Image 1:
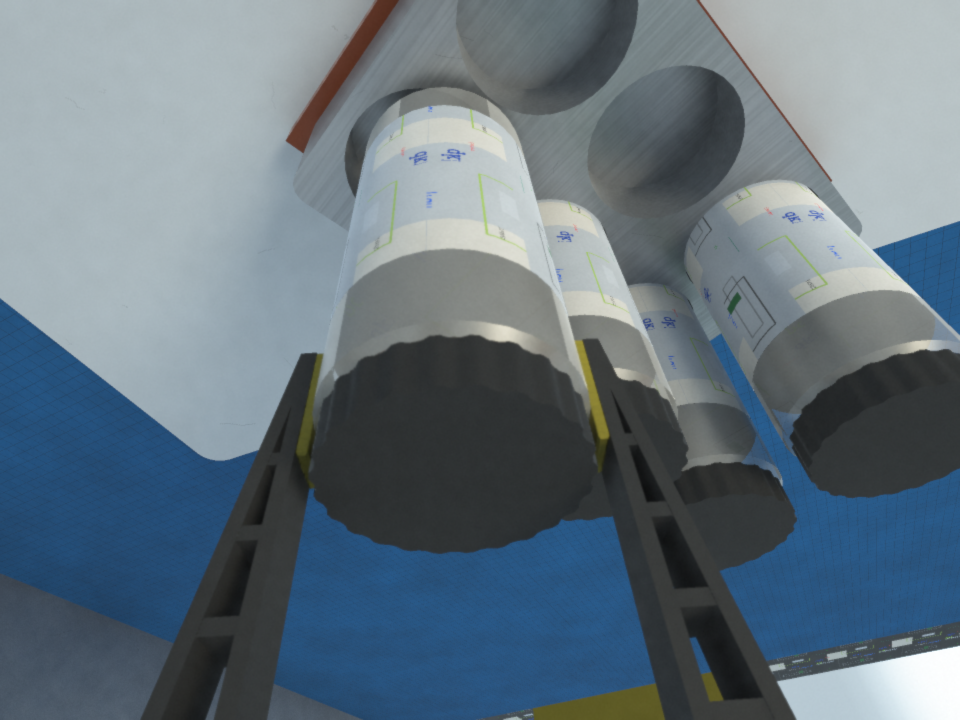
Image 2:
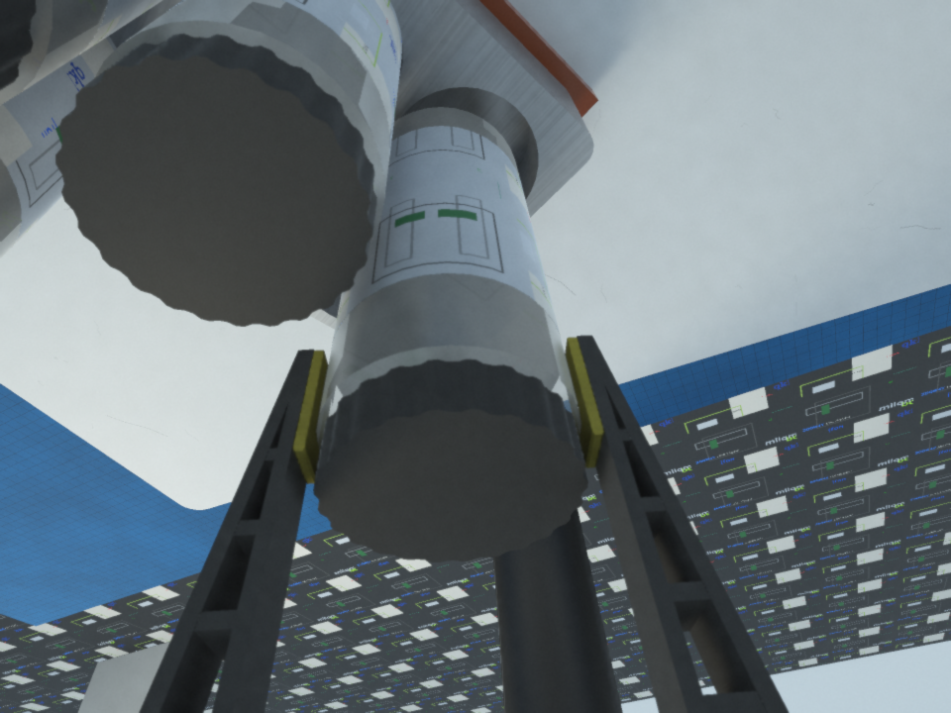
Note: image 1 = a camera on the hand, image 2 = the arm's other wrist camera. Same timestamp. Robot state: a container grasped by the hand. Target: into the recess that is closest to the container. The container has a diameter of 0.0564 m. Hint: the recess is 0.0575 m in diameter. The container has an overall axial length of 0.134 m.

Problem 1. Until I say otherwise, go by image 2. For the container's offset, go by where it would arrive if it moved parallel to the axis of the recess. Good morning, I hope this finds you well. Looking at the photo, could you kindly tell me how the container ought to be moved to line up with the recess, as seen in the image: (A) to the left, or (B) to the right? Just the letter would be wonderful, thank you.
B

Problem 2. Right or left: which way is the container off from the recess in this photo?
It's off to the left.

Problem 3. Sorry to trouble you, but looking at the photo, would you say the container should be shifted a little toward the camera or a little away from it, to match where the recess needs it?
toward

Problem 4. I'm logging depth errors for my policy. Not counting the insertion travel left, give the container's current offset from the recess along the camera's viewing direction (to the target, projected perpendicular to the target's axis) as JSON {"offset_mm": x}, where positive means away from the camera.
{"offset_mm": 2.9}
